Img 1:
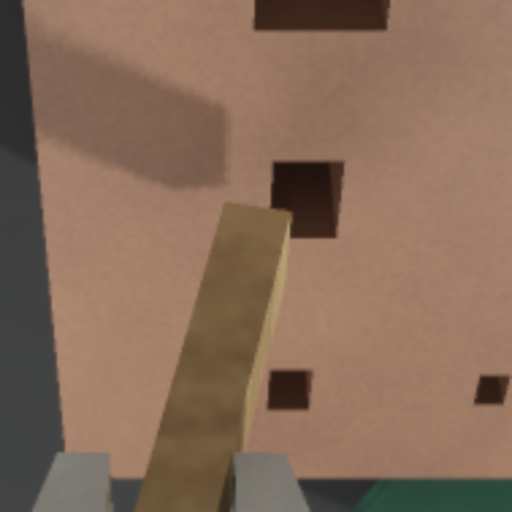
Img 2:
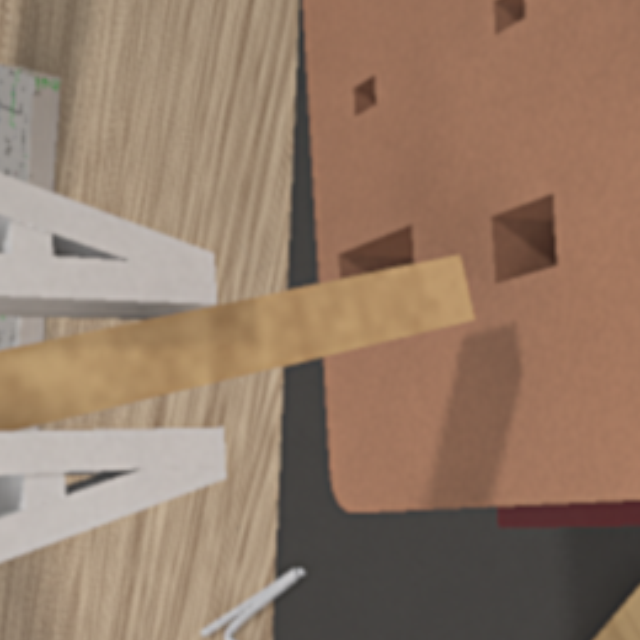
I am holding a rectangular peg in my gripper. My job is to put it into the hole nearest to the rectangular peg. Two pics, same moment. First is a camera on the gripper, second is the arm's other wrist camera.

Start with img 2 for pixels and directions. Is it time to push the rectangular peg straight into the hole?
Not yet. Tilt the rectangular peg's rear end 11° up in the image and 4° away from the camera, pivoting on its tip. Shift the rectangular peg 6 mm up in the image and 1 mm toward the camera. Then guide it straight in.
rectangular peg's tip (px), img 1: (256, 241)
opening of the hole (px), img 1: (305, 200)
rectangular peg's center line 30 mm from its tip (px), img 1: (190, 488)
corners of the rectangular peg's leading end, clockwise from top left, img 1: (225, 199), (292, 209), (285, 280), (222, 270)
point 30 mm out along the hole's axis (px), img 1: (324, 427)
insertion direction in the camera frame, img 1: [0.00, -0.77, 0.64]
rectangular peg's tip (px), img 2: (441, 294)
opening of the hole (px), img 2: (523, 240)
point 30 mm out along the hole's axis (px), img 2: (252, 223)
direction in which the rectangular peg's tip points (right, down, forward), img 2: [0.83, -0.25, 0.50]
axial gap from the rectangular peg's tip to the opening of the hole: 9 mm
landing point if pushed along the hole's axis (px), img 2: (511, 297)
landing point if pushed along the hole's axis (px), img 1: (253, 181)

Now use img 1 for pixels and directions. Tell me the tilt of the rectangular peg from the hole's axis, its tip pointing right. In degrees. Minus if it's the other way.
+12

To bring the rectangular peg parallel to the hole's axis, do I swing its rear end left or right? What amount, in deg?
right, 12°
